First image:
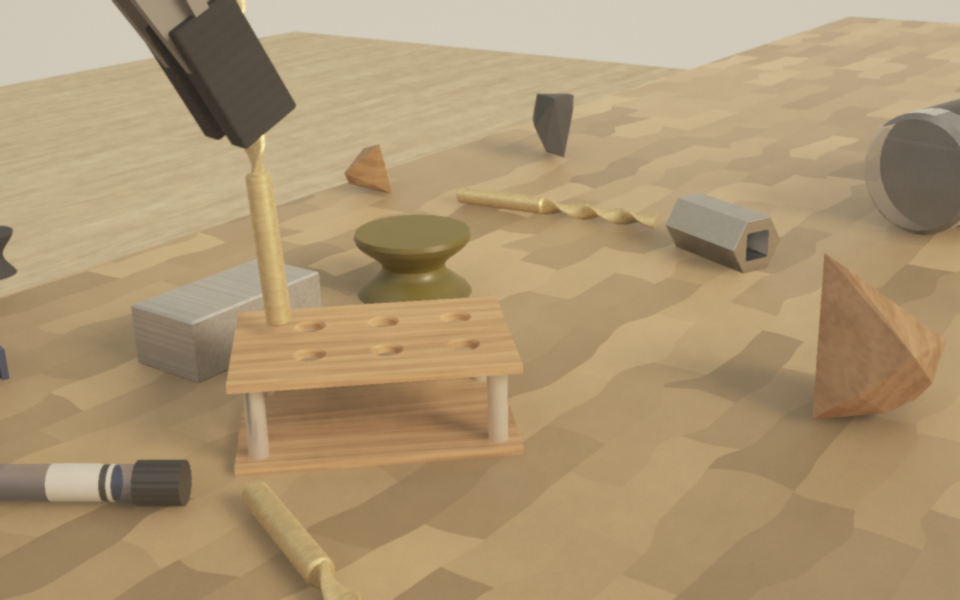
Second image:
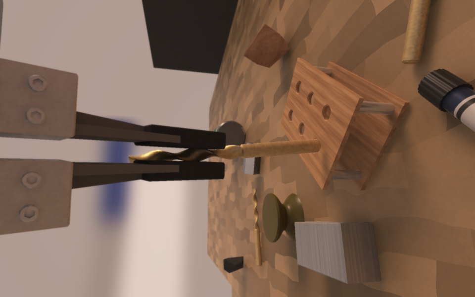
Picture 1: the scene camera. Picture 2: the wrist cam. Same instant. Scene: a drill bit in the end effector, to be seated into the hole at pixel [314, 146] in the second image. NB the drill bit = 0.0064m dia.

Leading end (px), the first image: (279, 323)
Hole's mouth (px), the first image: (310, 326)
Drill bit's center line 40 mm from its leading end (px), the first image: (256, 167)
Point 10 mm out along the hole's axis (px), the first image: (307, 289)
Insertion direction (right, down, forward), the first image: [0.02, 0.94, 0.35]
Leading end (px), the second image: (317, 145)
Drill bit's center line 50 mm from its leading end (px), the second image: (216, 153)
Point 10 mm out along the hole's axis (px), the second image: (296, 145)
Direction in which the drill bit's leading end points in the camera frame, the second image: [0.97, -0.07, 0.21]
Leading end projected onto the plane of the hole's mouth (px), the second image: (323, 145)
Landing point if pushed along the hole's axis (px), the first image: (280, 334)

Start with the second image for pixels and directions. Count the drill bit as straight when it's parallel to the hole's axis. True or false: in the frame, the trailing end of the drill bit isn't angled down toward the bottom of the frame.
False

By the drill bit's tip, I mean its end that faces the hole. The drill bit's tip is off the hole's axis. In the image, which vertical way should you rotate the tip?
Down

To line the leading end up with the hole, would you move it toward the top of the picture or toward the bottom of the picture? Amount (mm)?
0 mm

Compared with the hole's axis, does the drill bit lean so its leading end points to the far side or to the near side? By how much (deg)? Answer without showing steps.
0°

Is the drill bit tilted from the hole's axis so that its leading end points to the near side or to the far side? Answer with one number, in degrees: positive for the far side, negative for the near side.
0

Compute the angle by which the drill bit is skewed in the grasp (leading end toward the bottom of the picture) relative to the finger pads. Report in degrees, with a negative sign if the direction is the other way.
-6

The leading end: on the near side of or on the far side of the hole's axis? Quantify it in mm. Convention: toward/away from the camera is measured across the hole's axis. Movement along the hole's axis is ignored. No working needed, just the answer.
Near side, 9 mm

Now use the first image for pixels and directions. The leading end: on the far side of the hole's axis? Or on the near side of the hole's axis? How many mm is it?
Near side, 4 mm
